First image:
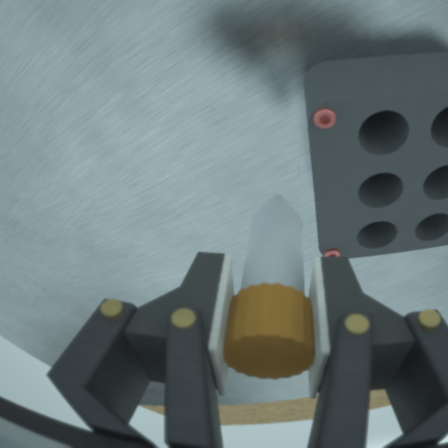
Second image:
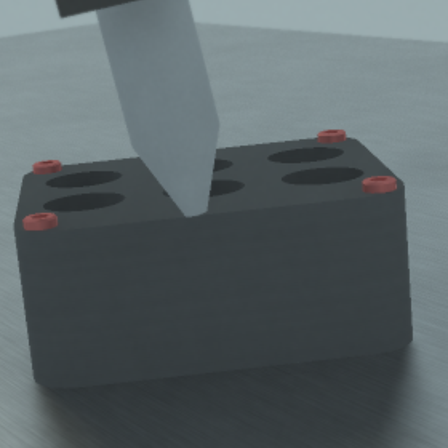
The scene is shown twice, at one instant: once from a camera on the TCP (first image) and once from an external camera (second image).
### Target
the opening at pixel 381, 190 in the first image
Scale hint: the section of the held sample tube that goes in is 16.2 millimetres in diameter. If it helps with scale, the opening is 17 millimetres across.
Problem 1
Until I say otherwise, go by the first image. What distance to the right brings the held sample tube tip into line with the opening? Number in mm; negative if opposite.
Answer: 37
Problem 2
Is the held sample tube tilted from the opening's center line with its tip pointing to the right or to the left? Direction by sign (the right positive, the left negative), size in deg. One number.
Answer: -1
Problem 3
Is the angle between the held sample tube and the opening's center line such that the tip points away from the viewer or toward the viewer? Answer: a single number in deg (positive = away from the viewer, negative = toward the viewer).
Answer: 9
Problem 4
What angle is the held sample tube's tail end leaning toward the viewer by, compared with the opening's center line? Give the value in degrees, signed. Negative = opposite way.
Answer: 9
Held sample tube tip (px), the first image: [277, 199]
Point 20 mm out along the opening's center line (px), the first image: [392, 232]
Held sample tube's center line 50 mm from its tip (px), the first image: [270, 316]
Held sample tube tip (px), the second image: [196, 213]
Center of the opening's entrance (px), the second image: [203, 188]
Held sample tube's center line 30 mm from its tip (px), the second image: [153, 50]
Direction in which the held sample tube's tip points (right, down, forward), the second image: [0.25, 0.93, 0.27]
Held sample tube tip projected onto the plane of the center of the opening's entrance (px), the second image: [197, 230]
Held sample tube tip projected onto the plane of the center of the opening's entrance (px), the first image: [278, 192]
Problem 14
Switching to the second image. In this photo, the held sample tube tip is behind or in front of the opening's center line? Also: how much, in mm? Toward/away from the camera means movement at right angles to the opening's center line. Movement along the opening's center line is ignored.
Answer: In front, 37 mm
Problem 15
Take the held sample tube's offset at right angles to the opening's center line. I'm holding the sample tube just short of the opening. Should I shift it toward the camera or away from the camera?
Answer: I should shift it away from the camera.
